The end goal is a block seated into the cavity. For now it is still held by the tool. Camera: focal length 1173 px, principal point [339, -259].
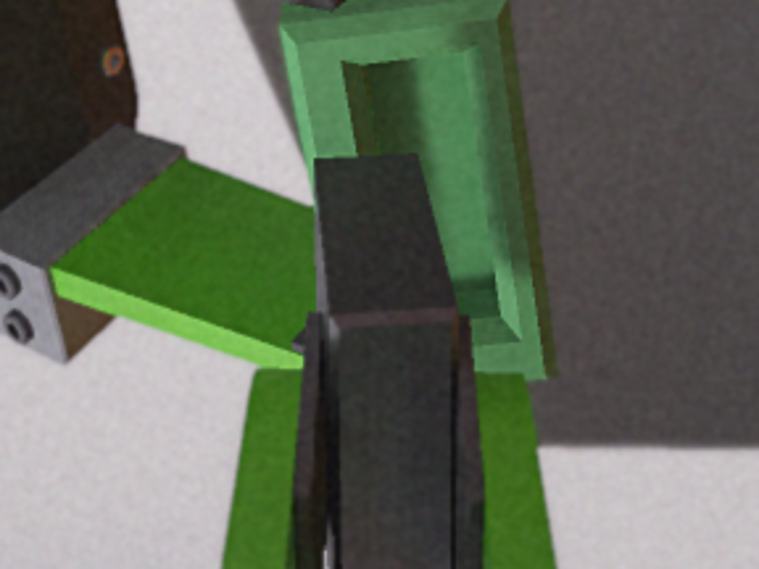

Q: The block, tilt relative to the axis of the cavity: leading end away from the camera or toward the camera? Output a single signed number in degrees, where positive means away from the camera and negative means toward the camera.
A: 4.1
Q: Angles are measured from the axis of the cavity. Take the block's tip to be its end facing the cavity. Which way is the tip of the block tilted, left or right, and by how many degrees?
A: Left, 6.2 degrees
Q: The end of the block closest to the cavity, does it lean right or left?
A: It leans left.
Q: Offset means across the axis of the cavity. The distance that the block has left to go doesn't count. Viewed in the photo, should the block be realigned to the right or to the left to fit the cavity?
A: Right
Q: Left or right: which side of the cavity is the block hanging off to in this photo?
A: left
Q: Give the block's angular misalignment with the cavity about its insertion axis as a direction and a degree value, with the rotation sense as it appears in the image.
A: clockwise 8.2 deg
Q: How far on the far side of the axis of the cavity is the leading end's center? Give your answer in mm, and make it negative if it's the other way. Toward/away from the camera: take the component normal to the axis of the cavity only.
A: 1.8
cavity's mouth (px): [434, 205]
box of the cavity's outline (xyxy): [361, 61, 502, 339]
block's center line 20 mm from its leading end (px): [390, 468]
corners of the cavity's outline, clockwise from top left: [361, 74], [464, 61], [502, 328], [406, 339]
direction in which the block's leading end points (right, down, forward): [-0.07, -0.19, 0.98]
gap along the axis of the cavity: 12.3 mm
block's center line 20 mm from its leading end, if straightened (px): [364, 484]
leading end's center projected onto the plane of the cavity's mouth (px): [367, 221]
